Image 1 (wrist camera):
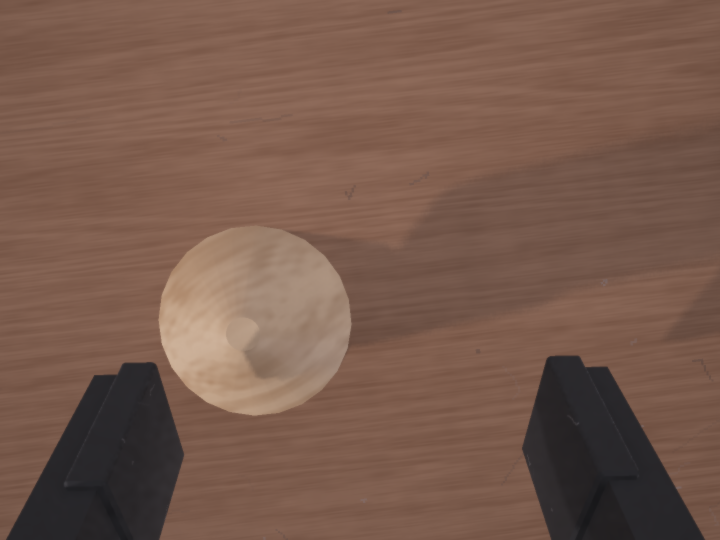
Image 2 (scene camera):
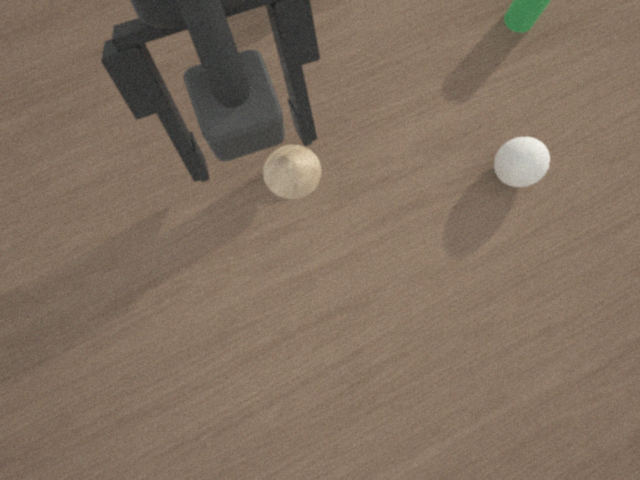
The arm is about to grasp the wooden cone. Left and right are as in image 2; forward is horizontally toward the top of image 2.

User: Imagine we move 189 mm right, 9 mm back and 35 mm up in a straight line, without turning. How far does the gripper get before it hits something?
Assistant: All the way
